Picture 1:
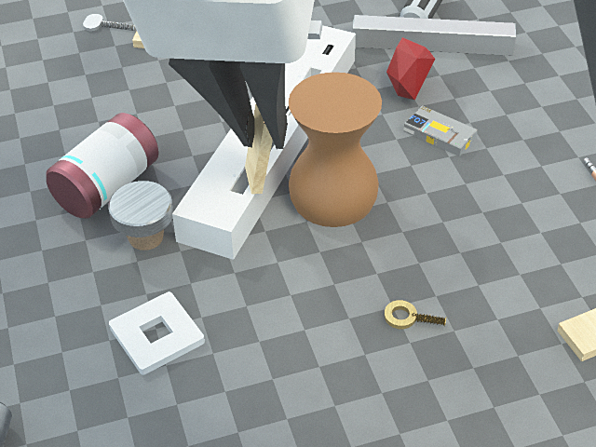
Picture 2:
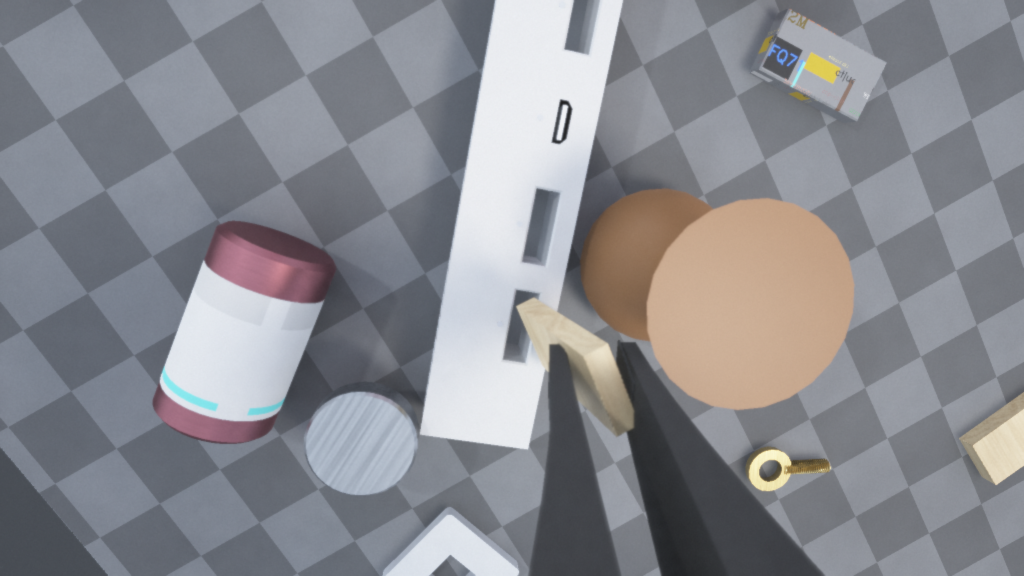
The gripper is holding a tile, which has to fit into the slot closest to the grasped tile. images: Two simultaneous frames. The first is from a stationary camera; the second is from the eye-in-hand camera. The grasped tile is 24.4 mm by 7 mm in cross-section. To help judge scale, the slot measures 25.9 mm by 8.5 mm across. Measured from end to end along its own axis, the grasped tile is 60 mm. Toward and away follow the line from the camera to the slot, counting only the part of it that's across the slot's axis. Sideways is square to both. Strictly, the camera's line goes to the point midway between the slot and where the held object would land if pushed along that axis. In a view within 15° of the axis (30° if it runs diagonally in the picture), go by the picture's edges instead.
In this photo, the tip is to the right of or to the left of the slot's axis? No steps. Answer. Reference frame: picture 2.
right
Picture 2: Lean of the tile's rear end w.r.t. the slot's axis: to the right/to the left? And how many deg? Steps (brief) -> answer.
Tip at [538, 332]
50 mm back along its center line: [596, 378]
If it were straight, that would be at [565, 382]
The difference has a component of 29.3 px to the right
At about 3.74 px/mm, that's 29.3 / 3.74 = 7.8 mm
Its rear end leans asin(7.8 / 50) = 9° that way, so its tip points to the left
Answer: 9° right
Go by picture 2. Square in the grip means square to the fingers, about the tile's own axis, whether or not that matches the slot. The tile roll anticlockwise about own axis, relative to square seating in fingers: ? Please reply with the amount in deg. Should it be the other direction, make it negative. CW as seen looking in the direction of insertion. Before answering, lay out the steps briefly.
Across its tip, its midline runs from [529, 336] to [546, 327]
Square in the fingers, that would run from [528, 333] to [547, 331]
So it's rolled about 22° anticlockwise
Answer: +22
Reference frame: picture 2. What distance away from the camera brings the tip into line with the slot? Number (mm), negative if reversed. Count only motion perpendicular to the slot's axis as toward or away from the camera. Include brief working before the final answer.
Picture 2: tip at [538, 332], slot at [521, 327]
Picture 1: tip at [253, 179], slot at [245, 178]
Let g be the gap along the axis, d the offset away from picture 2's camera, and s the offset to the right in picture 2
s ≈ 4.5 mm
In picture 2 it looks 3.9 mm out along the axis: 0.28 g + 0.96 d - 0.04 s = 3.9
In picture 1 it looks -1.2 mm out along the axis: 0.72 g - 0.69 d + 0.12 s = -1.2
Solving: g = 1.3 mm, d = 3.9 mm
Answer: -3.9
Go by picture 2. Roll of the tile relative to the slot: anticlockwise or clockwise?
anticlockwise
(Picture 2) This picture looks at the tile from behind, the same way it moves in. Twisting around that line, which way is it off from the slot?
Counterclockwise.
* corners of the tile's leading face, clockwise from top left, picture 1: [244, 166], [255, 165], [262, 193], [251, 194]
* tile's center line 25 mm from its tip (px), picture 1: [258, 151]
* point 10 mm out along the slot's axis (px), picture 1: [244, 167]
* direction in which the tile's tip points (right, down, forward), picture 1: [-0.16, 0.66, 0.74]
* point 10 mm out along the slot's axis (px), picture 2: [524, 335]
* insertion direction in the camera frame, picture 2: [-0.09, -0.18, 0.98]
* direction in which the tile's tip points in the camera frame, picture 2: [-0.26, -0.17, 0.95]
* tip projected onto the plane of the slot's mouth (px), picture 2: [537, 331]
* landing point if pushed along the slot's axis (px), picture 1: [253, 181]
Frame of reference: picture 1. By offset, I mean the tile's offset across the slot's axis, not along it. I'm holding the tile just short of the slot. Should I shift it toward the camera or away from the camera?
I should shift it away from the camera.
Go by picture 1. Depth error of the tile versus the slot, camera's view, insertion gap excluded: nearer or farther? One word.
nearer
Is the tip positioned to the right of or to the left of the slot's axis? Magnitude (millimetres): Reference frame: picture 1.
5.1 mm right
